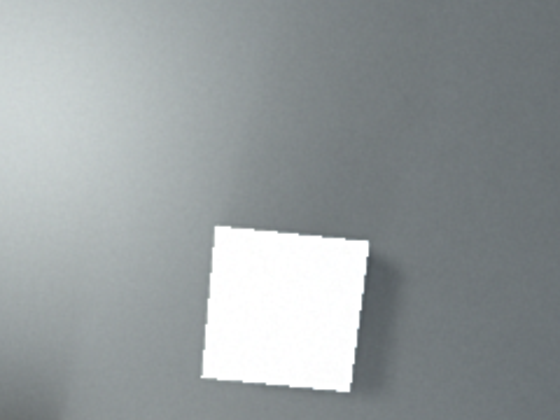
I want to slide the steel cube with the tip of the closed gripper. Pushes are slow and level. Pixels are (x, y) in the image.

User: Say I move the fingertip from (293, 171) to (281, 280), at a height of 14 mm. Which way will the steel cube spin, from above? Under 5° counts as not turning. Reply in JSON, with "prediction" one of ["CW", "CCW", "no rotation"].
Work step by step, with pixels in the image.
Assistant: In the image, it goes mostly down.
The center of mass is at (280, 303).
The push's line passes through the center of mass.
Pushing down, through the center of mass, slides it with almost no turn.
Answer: {"prediction": "no rotation"}
